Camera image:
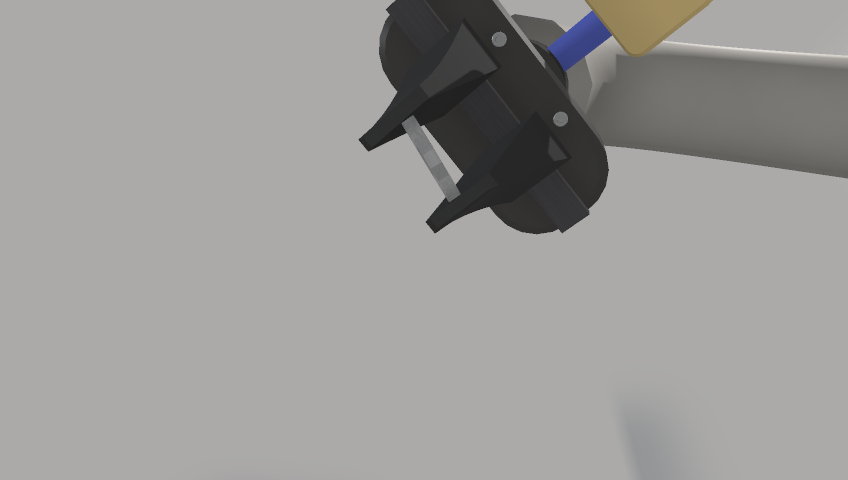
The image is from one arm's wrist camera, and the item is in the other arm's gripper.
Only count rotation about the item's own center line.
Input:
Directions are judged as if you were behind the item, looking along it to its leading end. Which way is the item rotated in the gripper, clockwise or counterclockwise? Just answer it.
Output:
Counterclockwise

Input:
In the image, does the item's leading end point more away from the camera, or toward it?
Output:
Toward

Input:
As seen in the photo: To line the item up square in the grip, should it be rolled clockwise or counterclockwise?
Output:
Counterclockwise

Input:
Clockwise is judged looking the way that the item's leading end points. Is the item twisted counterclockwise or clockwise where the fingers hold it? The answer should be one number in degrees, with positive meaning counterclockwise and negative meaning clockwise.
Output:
8
